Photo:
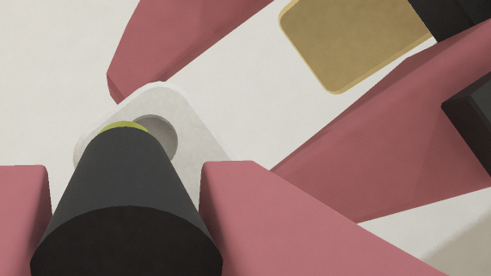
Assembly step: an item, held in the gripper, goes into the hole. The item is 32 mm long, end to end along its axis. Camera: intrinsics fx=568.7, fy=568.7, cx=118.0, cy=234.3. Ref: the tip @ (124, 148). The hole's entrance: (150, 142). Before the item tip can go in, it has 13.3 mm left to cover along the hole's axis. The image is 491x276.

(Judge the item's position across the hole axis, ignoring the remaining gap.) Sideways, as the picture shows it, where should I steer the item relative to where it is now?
Further right
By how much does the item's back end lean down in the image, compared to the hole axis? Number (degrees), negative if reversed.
29
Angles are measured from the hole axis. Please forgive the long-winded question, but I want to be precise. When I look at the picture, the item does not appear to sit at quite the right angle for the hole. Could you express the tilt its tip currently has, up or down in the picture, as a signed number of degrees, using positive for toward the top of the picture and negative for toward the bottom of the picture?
+29°
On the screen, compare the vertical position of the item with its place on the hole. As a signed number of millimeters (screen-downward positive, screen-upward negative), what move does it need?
-1.4 mm
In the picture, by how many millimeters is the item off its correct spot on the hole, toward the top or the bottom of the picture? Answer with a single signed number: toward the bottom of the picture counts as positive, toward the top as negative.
+1.4 mm
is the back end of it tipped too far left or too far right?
right
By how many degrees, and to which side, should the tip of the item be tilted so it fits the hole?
3° to the right
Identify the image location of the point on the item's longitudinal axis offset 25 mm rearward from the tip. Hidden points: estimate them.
(125, 249)
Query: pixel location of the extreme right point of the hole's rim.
(178, 142)
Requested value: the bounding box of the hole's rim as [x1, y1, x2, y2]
[122, 114, 178, 170]
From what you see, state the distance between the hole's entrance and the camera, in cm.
9.9 cm
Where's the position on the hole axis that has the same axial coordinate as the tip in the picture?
(149, 138)
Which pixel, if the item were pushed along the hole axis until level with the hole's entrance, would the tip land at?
(128, 151)
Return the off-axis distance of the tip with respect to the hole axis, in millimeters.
4.0 mm
